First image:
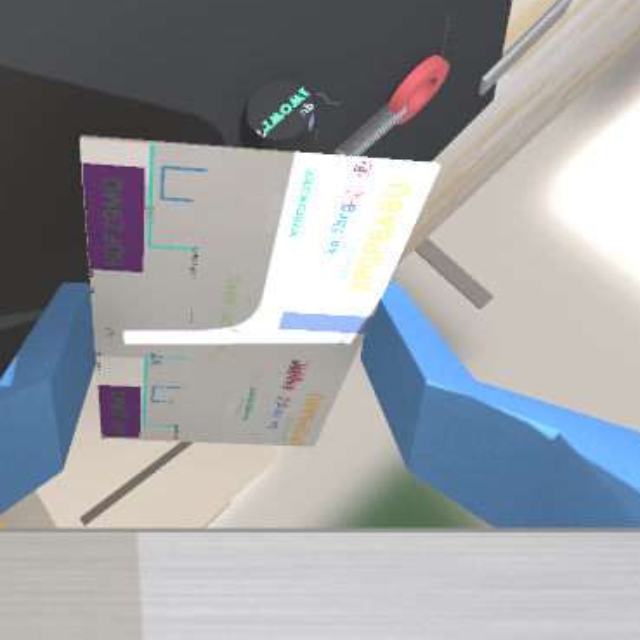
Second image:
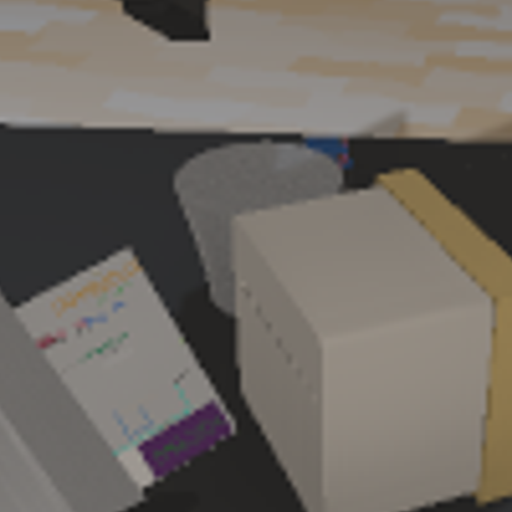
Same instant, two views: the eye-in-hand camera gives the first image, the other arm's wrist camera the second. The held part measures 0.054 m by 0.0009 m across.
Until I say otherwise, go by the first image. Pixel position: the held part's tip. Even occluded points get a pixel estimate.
(209, 441)
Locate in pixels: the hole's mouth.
(164, 459)
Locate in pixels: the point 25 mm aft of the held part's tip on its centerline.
(219, 385)
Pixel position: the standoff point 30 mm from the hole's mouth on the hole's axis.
(201, 412)
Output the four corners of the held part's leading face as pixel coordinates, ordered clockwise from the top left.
(107, 435), (308, 443), (308, 447), (107, 439)
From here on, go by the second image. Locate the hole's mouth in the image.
(274, 336)
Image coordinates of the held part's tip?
(182, 337)
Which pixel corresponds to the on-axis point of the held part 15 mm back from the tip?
(130, 367)
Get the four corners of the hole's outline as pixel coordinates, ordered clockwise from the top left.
(240, 279), (314, 394), (314, 402), (241, 287)
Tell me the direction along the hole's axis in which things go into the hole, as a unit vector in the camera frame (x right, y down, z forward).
[0.94, -0.20, 0.29]
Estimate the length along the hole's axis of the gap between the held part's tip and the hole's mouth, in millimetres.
24 mm
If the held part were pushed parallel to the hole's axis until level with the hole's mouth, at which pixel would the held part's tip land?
(274, 316)
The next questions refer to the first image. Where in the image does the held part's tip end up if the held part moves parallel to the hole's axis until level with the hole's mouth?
(177, 477)
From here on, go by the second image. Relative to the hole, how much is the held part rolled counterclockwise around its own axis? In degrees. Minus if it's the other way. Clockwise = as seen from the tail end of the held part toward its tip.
-43
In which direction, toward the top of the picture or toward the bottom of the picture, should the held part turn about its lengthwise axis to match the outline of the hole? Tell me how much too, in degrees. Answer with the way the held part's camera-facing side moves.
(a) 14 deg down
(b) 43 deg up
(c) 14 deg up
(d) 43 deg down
b
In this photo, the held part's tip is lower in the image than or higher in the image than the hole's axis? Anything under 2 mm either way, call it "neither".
higher
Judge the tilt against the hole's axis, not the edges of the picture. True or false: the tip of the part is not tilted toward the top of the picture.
False
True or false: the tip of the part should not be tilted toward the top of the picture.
True
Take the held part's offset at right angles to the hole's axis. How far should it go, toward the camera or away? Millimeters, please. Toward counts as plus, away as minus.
-3 mm
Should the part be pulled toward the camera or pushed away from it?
pushed
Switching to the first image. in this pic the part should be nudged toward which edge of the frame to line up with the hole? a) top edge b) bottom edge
a
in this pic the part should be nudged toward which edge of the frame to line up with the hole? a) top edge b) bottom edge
a
